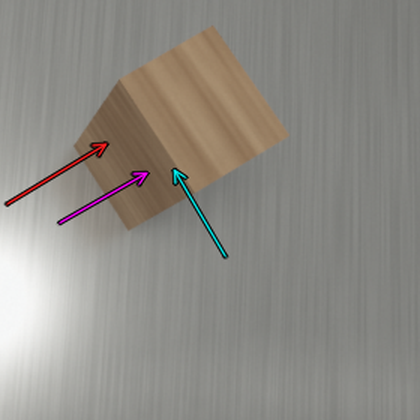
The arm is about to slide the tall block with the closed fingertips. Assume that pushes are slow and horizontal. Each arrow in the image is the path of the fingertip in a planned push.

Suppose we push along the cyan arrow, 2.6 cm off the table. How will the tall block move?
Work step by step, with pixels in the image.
The push goes from (225, 256) to (174, 170).
In the image, it goes mostly up.
The center of mass is at (165, 141). Projected to the push's height, it's at (160, 145).
The push's line passes through the center of mass.
Pushing up, through the center of mass, slides it with almost no turn.
Answer: It slides along with almost no turn.
